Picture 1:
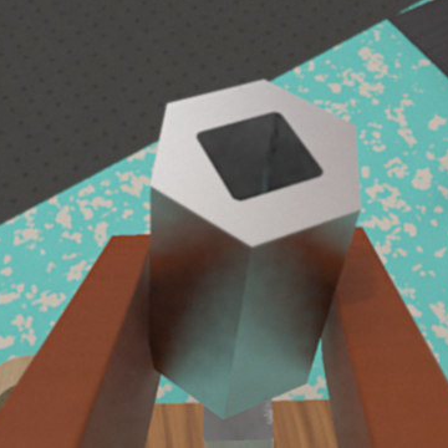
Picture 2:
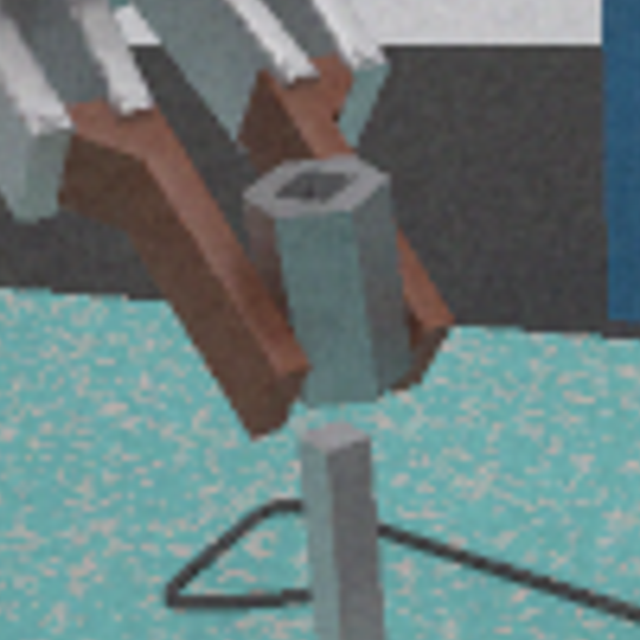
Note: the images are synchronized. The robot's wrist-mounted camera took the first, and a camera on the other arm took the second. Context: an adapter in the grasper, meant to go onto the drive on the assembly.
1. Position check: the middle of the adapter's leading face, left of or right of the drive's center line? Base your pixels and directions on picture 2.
right
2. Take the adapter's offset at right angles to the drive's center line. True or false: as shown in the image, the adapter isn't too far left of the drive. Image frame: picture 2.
True
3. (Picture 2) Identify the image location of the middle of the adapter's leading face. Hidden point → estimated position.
(343, 373)
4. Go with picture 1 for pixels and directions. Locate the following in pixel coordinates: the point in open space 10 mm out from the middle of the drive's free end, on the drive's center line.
(233, 376)
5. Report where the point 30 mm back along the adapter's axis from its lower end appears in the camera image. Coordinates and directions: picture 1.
(254, 179)
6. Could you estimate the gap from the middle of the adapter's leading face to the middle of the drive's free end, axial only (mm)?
13 mm
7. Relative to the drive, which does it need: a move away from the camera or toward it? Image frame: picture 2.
away
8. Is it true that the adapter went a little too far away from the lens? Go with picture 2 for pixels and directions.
No
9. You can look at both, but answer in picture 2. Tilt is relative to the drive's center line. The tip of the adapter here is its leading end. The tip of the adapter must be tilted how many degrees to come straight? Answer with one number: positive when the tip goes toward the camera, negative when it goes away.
+10°
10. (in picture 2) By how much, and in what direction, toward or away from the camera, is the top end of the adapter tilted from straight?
10° toward the camera
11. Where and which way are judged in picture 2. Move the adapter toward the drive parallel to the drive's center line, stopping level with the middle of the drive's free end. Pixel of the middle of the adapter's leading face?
(349, 443)
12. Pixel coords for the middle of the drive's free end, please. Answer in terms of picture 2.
(333, 435)
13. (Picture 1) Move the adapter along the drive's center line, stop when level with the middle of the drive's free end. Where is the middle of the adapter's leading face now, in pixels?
(235, 372)
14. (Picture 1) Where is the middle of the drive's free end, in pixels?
(237, 404)
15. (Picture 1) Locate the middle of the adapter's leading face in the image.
(230, 334)
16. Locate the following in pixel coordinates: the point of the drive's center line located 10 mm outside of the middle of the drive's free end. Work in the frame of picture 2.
(329, 380)
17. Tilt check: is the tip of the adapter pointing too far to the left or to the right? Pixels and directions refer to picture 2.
right
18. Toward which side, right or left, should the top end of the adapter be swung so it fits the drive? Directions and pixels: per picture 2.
right
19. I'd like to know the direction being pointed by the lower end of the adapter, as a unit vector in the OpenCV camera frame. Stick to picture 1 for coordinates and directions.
[-0.08, 0.73, 0.68]
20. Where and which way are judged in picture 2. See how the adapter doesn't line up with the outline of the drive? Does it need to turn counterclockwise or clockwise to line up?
clockwise
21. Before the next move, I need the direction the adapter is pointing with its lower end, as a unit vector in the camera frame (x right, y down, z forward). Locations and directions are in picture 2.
[0.14, 0.87, 0.48]
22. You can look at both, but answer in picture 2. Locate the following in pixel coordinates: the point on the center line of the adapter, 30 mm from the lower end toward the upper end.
(318, 208)
